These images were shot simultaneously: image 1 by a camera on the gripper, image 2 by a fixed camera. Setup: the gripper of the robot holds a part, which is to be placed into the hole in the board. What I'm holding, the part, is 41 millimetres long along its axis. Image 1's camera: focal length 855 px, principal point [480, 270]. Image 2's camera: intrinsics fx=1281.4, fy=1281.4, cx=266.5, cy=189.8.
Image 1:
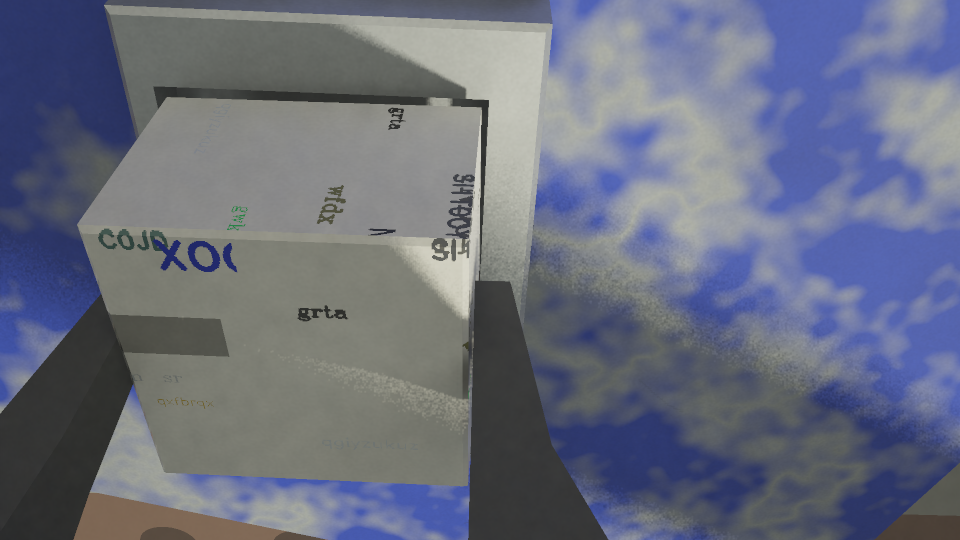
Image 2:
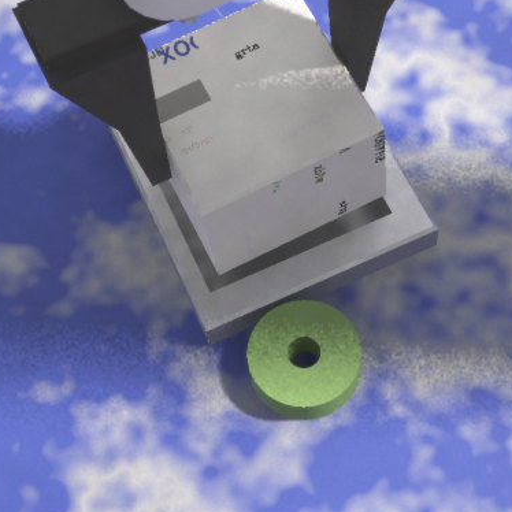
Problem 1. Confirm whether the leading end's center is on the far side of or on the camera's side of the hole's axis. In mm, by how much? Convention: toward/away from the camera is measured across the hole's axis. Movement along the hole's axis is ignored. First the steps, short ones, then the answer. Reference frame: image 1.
Image 1: leading end at [338, 227], hole at [333, 228]
Image 2: leading end at [262, 163], hole at [261, 173]
Let g be the gap along the axis, d the offset away from image 1's camera, and s the offset to the right in image 1
s ≈ 1.0 mm
In image 1 it looks -0.5 mm out along the axis: 0.61 g + 0.79 d = -0.5
In image 2 it looks 3.0 mm out along the axis: 0.49 g - 0.87 d + 0.05 s = 3.0
Solving: g = 2.1 mm, d = -2.2 mm
=> 2.2 mm to the camera's side
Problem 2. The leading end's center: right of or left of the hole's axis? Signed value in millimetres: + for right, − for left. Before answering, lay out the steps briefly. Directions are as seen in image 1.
Leading end at [338, 227], hole at [333, 228]
Gap along the axis ≈ 2.1 mm
Pushed straight in, it lands at [340, 221]
Its miss has a component of 5.3 px right
Scale that way ≈ 5.01 px/mm
Offset = 5.3 / 5.01 = 1.1 mm
=> 1.1
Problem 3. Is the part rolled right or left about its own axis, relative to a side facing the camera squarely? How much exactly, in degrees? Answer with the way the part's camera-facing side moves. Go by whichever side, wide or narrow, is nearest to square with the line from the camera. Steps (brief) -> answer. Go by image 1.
Across its leading end, its midline runs from [203, 222] to [475, 232]
Square to the camera, that would run from [202, 186] to [468, 265]
So it's rolled about 18° left
=> 18° left
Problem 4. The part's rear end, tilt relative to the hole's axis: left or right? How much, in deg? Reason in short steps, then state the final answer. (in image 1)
Leading end at [338, 227]
30 mm back along its center line: [308, 329]
If it were straight, that would be at [314, 329]
The difference has a component of 6.1 px left
At about 5.88 px/mm, that's 6.1 / 5.88 = 1.0 mm
Its rear end leans asin(1.0 / 30) = 2° that way, so its leading end points right
=> 2° left
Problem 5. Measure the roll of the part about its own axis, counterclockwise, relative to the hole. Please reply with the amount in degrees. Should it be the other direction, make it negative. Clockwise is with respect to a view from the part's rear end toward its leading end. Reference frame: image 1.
2
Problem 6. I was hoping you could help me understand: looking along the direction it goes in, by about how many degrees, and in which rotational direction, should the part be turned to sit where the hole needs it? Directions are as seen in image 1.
2° clockwise
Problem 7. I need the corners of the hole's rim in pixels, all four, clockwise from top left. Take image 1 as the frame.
[153, 86], [489, 99], [476, 341], [207, 332]
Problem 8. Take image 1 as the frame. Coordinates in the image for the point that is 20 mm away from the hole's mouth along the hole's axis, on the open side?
[317, 292]
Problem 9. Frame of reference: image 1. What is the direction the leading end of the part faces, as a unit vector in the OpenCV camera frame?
[0.05, -0.63, 0.78]
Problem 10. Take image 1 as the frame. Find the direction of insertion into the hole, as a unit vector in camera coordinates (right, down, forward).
[0.01, -0.63, 0.78]
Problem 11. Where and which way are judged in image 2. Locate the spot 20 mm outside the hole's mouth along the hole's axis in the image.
[256, 140]
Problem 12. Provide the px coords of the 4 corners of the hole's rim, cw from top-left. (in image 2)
[135, 136], [307, 65], [392, 213], [210, 292]
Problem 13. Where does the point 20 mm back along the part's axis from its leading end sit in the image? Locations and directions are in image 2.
[256, 131]
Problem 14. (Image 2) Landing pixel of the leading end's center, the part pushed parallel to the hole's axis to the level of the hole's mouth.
[263, 167]
